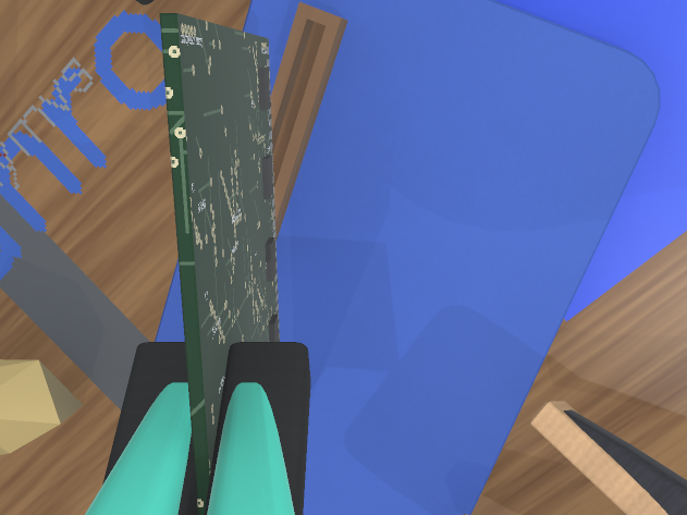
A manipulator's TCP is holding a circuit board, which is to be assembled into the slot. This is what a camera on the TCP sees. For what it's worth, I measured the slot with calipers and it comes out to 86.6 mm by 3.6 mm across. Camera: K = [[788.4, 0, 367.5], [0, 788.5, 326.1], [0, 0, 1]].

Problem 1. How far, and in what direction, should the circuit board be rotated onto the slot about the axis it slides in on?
20 degrees clockwise
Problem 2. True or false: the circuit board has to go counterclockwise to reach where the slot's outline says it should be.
False.
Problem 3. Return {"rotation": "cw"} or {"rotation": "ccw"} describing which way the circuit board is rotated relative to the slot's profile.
{"rotation": "ccw"}
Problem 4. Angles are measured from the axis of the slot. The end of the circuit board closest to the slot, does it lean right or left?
It leans left.
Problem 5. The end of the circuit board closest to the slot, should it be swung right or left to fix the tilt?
It should be swung right.
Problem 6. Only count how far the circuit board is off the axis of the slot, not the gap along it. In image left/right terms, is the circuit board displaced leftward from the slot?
No
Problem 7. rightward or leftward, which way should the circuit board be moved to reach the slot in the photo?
leftward
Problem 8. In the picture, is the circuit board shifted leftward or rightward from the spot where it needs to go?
It's shifted rightward.
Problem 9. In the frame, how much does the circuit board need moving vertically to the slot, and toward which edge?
4.5 mm, toward the top edge
